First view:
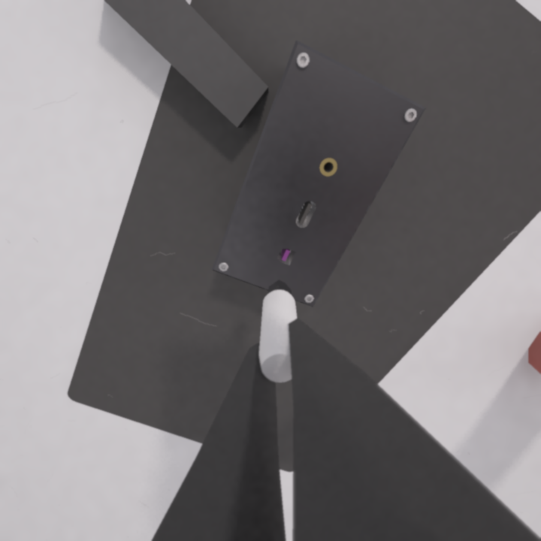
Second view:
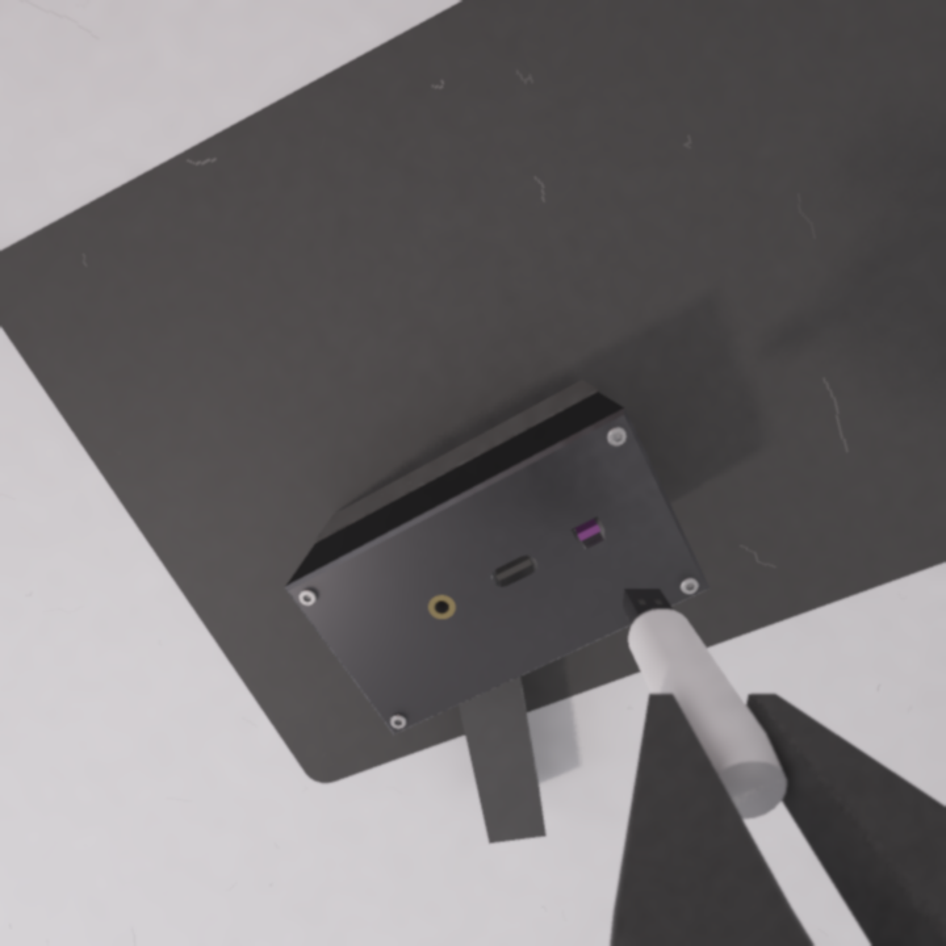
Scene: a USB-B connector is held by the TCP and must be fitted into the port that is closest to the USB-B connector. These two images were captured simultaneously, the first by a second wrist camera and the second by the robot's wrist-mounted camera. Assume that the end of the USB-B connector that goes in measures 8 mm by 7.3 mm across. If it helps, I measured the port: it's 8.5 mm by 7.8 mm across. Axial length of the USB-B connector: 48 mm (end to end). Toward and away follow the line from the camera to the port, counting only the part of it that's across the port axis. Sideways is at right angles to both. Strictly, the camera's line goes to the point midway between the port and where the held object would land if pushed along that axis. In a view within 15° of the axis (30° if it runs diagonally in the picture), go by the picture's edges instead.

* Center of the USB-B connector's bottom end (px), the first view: [278, 288]
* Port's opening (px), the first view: [285, 256]
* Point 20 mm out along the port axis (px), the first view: [287, 272]
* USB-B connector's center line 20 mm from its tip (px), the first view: [279, 314]
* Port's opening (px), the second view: [589, 533]
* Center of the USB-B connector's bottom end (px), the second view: [640, 602]
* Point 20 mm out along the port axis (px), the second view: [607, 566]
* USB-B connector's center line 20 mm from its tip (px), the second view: [672, 659]
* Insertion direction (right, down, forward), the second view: [0.00, -0.29, 0.96]
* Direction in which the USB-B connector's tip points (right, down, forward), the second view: [0.00, -0.31, 0.95]
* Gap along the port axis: 34.0 mm
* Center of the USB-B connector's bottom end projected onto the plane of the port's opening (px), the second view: [603, 540]
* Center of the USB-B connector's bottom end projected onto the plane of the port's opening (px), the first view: [277, 257]

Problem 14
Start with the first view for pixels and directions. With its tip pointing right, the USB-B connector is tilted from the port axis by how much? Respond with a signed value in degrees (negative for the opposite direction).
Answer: 1

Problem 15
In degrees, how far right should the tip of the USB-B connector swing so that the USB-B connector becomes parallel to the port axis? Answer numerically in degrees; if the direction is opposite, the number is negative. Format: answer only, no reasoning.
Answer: -1

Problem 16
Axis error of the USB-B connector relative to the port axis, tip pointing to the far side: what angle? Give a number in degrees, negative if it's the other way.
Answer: 1

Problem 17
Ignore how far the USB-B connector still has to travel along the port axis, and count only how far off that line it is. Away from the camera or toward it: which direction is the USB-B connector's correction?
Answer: Toward the camera.

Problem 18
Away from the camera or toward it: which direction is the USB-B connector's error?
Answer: Away from the camera.

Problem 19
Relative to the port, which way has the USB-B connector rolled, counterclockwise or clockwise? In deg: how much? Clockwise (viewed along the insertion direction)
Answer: 29° clockwise

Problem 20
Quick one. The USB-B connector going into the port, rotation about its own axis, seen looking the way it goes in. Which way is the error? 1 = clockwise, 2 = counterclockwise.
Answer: 1

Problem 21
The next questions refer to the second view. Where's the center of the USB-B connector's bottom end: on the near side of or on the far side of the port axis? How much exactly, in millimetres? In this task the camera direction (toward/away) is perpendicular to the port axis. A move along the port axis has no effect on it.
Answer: 3.8 mm to the far side

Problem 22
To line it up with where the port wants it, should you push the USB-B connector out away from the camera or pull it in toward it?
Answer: Pull in
